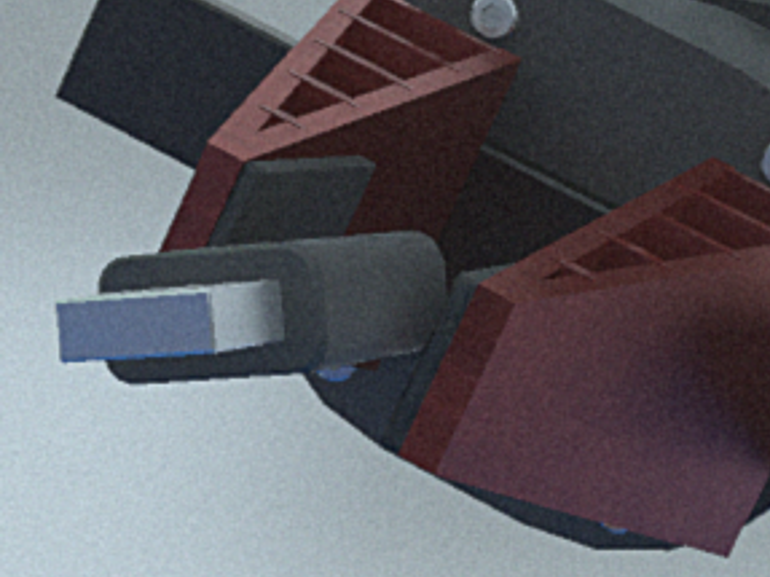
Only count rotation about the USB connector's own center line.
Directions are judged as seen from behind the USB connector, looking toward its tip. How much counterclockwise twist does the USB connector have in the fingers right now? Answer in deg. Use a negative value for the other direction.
-31
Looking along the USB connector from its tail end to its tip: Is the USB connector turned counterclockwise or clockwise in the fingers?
clockwise
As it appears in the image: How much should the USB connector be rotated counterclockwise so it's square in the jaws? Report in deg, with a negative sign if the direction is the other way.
-31
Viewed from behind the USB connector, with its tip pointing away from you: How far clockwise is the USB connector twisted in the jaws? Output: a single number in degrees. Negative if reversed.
31
